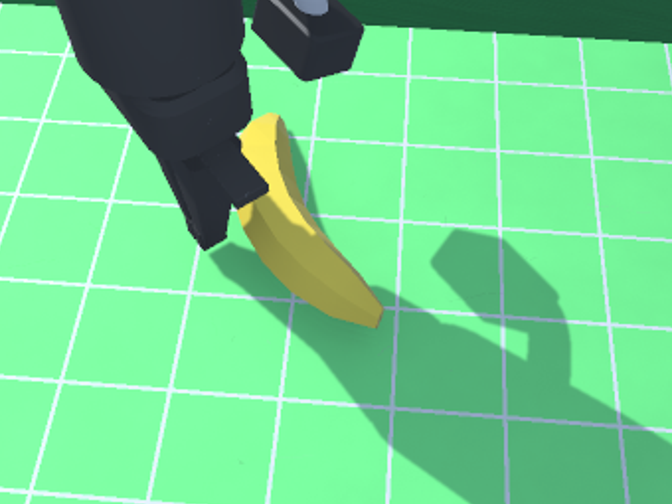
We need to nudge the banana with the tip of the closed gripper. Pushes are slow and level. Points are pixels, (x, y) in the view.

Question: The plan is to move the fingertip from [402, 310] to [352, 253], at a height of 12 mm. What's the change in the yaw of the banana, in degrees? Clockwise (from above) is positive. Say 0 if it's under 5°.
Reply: 0
